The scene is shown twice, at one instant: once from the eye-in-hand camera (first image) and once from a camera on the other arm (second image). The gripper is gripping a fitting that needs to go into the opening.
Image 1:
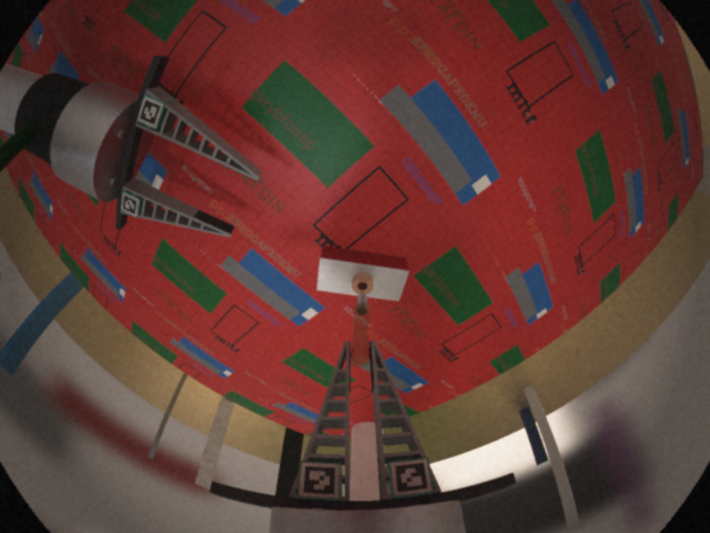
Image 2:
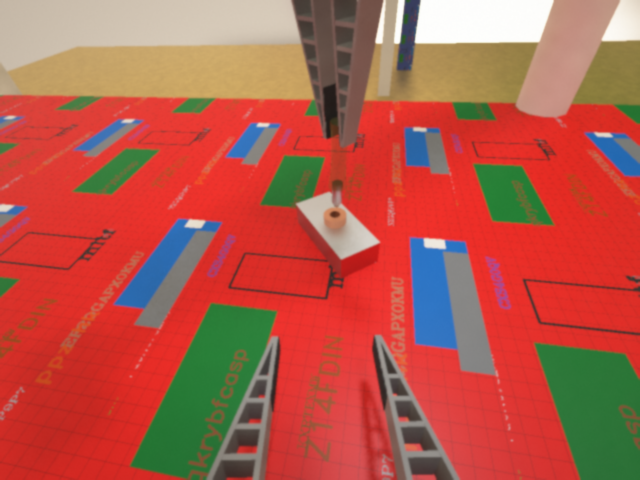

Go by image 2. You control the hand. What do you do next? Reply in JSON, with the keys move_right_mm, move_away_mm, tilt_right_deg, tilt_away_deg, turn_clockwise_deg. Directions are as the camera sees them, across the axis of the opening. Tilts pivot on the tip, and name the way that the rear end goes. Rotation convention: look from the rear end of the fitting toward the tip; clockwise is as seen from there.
{"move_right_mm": -1.2, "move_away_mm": -0.9, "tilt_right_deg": -3, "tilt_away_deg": 0, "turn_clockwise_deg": 0}
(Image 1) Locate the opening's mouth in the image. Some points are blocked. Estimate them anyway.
(362, 286)
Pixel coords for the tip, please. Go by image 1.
(362, 293)
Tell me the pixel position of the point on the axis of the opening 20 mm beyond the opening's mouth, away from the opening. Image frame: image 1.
(362, 303)
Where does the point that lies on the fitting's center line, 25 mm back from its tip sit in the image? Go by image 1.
(361, 317)
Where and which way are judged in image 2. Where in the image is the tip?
(336, 205)
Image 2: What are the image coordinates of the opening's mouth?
(334, 214)
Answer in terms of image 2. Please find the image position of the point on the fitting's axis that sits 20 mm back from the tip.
(337, 182)
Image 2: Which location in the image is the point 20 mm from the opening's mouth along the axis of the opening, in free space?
(334, 191)
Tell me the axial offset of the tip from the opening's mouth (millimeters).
6.9
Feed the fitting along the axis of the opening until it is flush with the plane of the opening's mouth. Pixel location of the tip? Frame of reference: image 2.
(336, 213)
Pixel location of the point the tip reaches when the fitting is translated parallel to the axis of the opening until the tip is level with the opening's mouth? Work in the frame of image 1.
(362, 287)
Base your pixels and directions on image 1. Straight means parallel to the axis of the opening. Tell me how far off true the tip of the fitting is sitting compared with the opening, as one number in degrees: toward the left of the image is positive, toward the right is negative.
-2°
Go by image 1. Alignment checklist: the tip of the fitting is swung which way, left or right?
right
